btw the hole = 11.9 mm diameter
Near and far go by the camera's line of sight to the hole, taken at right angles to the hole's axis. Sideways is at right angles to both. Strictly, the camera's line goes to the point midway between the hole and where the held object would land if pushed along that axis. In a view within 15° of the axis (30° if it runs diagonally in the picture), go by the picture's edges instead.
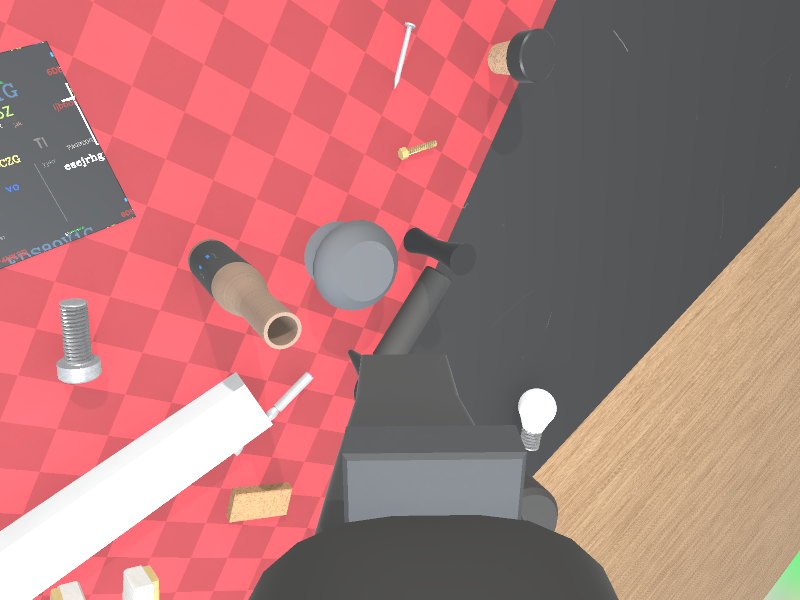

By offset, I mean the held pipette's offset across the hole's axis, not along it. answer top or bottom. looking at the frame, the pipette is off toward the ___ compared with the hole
top
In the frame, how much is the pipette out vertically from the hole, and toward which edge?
11 mm, toward the top edge
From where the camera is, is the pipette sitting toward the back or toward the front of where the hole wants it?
back
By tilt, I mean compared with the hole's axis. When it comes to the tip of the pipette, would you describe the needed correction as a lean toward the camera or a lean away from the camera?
Toward
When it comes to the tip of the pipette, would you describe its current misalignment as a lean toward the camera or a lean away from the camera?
Away
